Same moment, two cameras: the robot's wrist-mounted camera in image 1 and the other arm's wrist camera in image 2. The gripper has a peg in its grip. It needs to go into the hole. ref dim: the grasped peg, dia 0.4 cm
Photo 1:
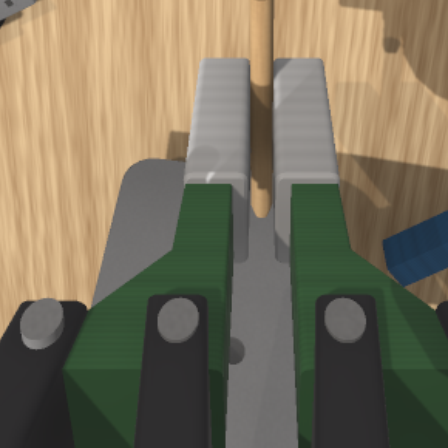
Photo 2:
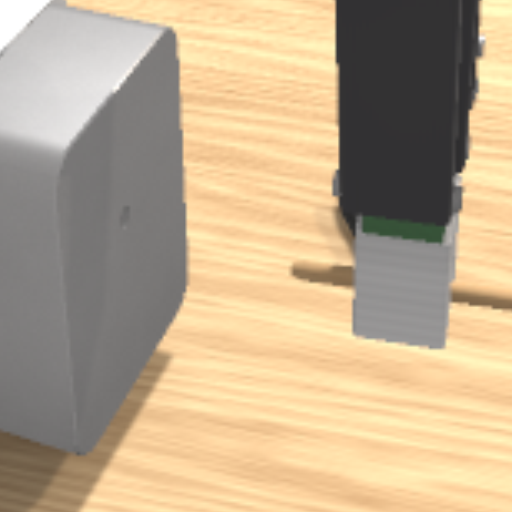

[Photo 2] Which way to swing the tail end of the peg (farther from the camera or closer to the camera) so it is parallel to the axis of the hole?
Closer

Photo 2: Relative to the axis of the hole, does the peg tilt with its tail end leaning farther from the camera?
Yes

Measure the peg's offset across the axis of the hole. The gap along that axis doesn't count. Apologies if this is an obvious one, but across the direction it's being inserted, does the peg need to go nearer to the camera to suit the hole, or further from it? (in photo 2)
nearer

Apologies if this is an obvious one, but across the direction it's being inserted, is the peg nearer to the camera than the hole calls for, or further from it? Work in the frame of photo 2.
further

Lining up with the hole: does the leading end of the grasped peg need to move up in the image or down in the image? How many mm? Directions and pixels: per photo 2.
Up, 1.6 mm

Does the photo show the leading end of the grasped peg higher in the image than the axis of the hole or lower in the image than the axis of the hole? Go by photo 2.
Lower

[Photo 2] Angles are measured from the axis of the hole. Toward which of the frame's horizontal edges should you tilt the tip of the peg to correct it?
Toward the top edge

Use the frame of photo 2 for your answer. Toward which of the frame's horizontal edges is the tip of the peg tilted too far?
Toward the bottom edge
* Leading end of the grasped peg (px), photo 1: (261, 212)
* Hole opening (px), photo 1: (232, 350)
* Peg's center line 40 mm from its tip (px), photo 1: (261, 35)
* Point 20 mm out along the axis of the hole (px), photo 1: (247, 284)
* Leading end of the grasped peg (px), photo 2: (291, 268)
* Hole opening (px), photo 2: (124, 217)
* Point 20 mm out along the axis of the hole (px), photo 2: (213, 240)
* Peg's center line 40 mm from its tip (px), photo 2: (494, 298)
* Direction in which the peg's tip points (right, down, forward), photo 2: [-0.97, -0.08, 0.23]
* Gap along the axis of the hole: 36.9 mm
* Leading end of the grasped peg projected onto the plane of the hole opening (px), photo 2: (125, 226)
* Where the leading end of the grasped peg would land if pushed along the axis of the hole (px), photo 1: (232, 338)
